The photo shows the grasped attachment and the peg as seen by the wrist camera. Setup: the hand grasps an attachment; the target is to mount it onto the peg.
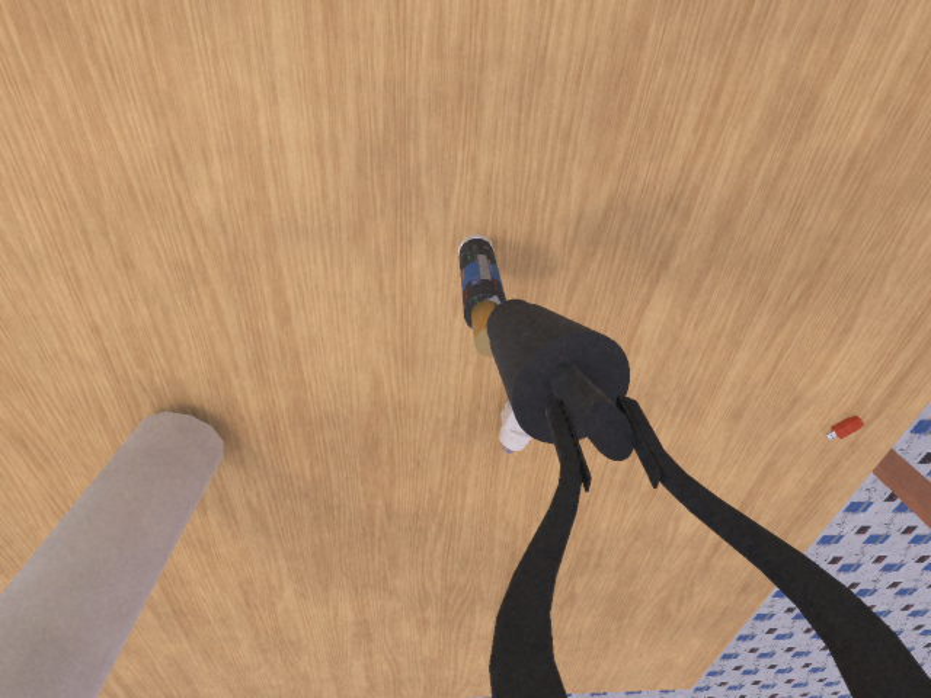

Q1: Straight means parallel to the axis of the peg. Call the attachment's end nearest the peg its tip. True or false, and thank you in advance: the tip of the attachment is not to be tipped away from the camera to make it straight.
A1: True
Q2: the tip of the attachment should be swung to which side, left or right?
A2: right
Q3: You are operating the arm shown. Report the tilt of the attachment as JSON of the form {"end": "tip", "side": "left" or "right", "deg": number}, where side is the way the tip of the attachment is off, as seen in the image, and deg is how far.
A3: {"end": "tip", "side": "left", "deg": 12}
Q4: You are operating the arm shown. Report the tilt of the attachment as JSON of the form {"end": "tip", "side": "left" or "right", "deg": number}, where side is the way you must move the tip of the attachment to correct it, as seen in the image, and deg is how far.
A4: {"end": "tip", "side": "right", "deg": 12}
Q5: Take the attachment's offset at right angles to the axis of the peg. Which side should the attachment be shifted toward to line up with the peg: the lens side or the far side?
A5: the far side
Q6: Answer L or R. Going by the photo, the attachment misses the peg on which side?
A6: R
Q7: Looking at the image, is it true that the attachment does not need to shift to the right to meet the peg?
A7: Yes
